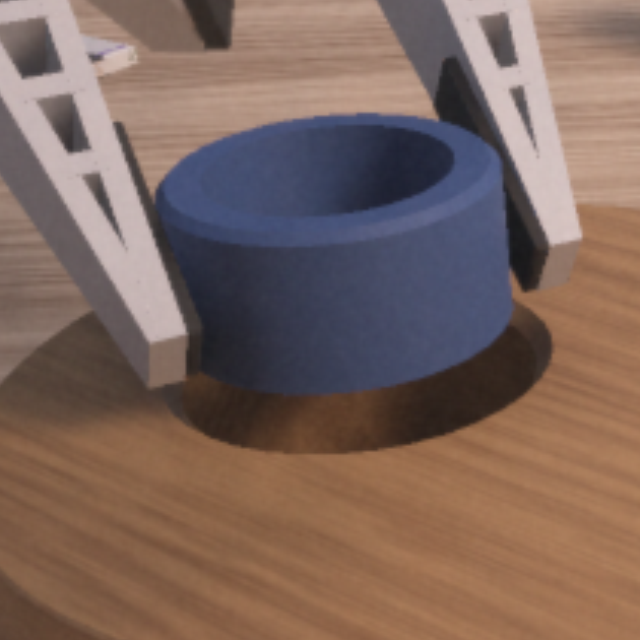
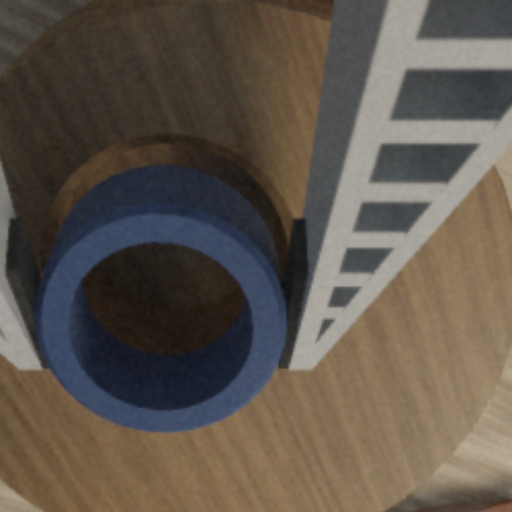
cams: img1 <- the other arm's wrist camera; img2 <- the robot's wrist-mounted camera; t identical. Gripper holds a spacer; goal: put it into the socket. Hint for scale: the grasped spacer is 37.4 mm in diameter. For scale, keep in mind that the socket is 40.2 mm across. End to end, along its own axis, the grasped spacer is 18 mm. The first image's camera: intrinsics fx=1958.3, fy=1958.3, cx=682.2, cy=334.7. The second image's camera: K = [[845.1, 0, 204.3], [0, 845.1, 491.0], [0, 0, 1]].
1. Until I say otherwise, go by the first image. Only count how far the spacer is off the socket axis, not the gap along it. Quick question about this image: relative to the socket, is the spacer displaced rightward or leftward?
It's displaced leftward.

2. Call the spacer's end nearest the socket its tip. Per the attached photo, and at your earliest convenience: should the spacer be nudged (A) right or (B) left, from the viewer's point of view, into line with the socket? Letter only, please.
A
